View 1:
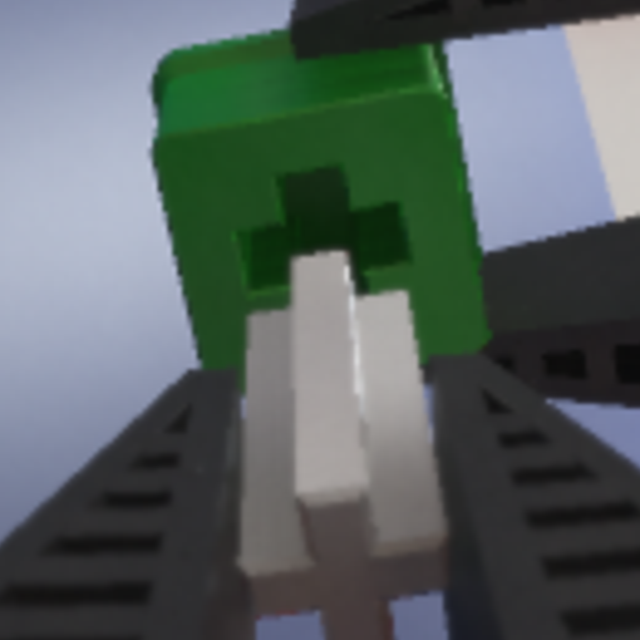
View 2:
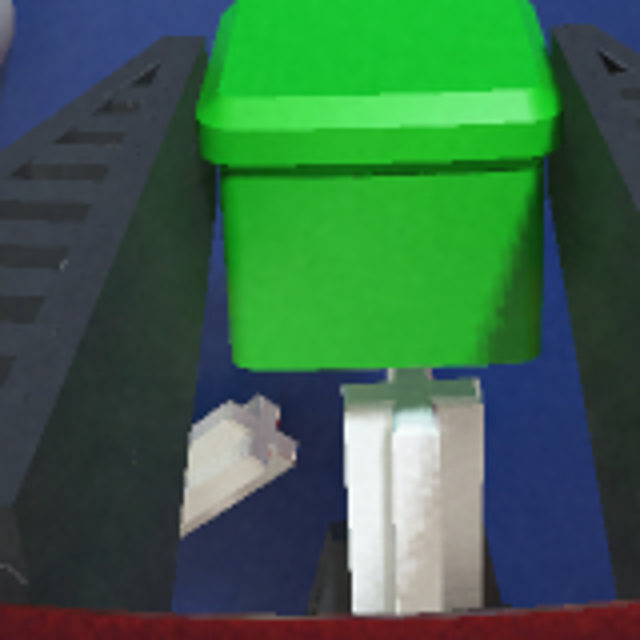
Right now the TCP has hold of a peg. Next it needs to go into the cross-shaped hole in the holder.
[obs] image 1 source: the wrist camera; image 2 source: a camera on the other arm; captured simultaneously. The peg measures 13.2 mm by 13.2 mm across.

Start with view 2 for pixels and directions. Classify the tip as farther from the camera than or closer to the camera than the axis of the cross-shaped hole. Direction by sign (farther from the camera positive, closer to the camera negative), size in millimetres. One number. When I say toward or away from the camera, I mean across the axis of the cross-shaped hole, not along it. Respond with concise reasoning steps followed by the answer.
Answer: View 2: tip at (412, 390), cross-shaped hole at (385, 293)
View 1: tip at (331, 323), cross-shaped hole at (323, 249)
Let g be the gap along the axis, d the offset away from view 2's camera, and s the offset to the right in view 2
s ≈ 2.3 mm
In view 2 it looks 9.8 mm out along the axis: 0.86 g - 0.52 d = 9.8
In view 1 it looks 0.4 mm across the axis (right is positive): -0.99 d + 0.15 s = 0.4
Solving: g = 11.4 mm, d = -0.1 mm
So: -0.1

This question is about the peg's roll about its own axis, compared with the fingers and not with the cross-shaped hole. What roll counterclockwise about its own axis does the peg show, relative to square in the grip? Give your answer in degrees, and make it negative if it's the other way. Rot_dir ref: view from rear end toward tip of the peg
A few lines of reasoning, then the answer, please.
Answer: Across its tip, its midline runs from (349, 393) to (474, 386)
Square in the fingers, that would run from (349, 396) to (473, 383)
So it's rolled about 6° counterclockwise
So: 6

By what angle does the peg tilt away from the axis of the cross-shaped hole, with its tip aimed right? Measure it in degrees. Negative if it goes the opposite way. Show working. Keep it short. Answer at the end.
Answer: Tip at (412, 390)
20 mm back along its center line: (415, 541)
If it were straight, that would be at (415, 541)
The difference has a component of 0.0 px right
At about 9.87 px/mm, that's 0.0 / 9.87 = 0.0 mm
Its rear end leans asin(0.0 / 20) = 0° that way
So: 0
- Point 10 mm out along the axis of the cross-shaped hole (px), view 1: (325, 292)
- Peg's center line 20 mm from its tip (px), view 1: (338, 430)
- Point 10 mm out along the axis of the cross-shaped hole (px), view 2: (387, 379)
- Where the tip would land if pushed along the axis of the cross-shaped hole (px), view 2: (410, 292)
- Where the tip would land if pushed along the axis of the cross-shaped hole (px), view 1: (328, 272)
